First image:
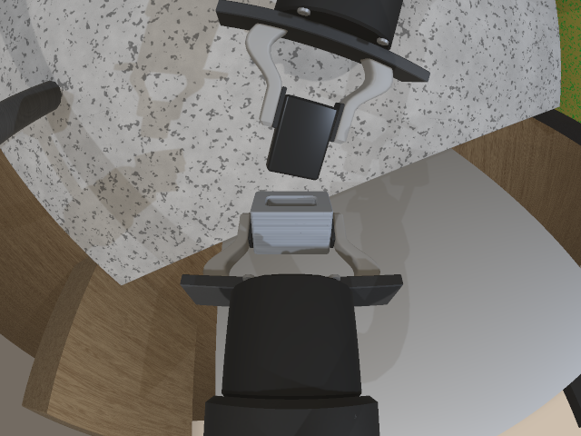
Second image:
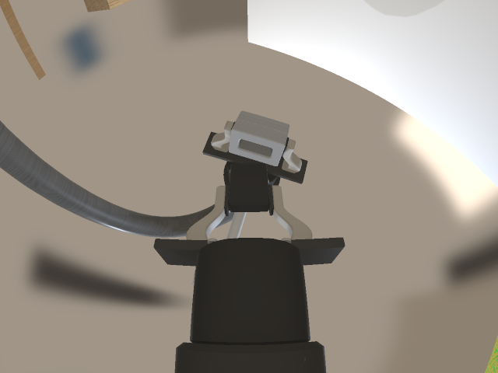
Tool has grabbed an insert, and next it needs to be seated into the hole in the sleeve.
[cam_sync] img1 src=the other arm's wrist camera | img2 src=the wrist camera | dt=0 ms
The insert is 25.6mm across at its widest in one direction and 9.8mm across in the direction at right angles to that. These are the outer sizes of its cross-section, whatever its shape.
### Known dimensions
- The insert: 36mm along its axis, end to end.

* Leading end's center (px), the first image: (291, 173)
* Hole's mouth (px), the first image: (291, 200)
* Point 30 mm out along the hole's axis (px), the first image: (291, 144)
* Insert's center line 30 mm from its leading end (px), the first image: (307, 113)
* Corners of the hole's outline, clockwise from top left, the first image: (267, 196), (315, 196), (317, 205), (266, 205)
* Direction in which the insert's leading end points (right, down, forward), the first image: [-0.25, 0.87, 0.42]
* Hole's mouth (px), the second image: (255, 148)
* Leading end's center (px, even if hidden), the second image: (248, 167)
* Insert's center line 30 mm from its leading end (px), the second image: (249, 200)
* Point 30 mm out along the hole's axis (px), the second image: (244, 178)
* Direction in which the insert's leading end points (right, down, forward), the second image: [-0.01, -0.78, 0.63]
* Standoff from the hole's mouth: 16.4 mm
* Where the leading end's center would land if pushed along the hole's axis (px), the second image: (254, 151)
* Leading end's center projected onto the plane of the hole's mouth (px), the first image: (291, 203)
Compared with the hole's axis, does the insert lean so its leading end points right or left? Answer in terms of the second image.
Left
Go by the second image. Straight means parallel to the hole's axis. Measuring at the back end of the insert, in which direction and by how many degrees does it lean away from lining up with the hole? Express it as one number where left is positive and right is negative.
-14°
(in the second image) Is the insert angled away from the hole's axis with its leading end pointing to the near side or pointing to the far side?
Far side
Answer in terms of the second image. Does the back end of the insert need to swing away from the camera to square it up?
Yes
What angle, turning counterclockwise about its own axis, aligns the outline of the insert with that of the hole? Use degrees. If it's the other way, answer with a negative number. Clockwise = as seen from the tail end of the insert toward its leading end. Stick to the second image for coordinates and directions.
-9
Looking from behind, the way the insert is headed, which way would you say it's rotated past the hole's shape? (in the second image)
Counterclockwise.
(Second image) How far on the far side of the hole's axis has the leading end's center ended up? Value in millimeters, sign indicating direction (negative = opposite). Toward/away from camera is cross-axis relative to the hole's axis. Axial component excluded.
3.4
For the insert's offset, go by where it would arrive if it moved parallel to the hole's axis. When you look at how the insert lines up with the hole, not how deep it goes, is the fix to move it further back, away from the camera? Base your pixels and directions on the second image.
No
